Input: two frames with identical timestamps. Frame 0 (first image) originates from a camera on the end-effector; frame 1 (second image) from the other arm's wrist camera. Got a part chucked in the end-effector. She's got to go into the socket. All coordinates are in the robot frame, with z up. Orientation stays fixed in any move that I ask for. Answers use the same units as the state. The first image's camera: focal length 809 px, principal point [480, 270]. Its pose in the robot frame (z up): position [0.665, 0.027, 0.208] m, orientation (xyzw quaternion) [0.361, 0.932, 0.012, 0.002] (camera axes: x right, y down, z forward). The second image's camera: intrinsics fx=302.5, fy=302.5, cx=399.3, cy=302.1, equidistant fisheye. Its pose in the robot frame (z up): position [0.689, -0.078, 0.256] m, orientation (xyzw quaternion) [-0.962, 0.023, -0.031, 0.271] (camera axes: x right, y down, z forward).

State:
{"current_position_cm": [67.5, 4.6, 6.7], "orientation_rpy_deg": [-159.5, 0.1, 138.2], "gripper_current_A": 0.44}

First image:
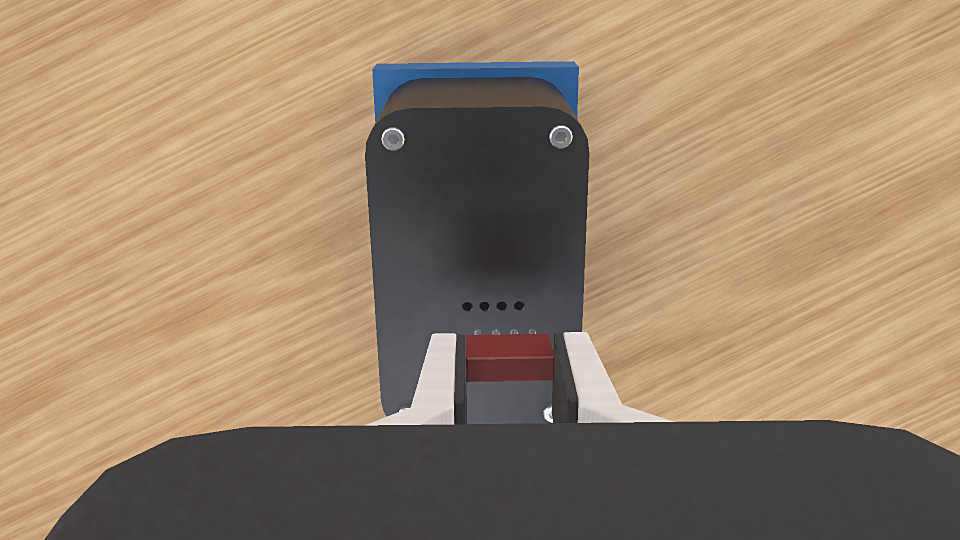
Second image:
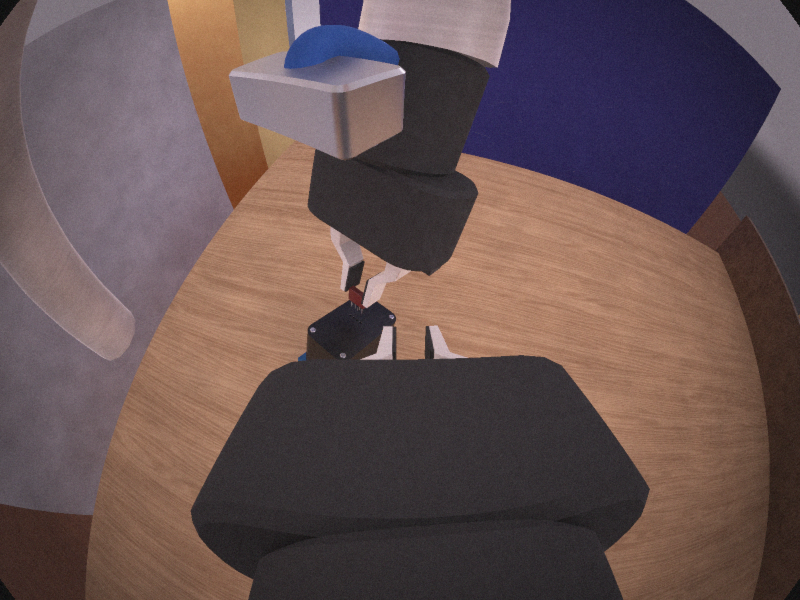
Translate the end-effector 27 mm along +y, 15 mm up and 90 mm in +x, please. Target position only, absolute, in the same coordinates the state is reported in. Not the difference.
[76.5, 7.3, 8.2]
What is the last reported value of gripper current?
0.44 A
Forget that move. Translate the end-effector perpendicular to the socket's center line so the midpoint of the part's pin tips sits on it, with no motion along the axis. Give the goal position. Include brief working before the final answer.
Now at [67.5, 4.6, 6.7]
Move by [0.0, -0.3, 0.1]
x: 67.5 + 0.0 = 67.5
y: 4.6 - 0.3 = 4.3
z: 6.7 + 0.1 = 6.8
=> [67.5, 4.3, 6.8]
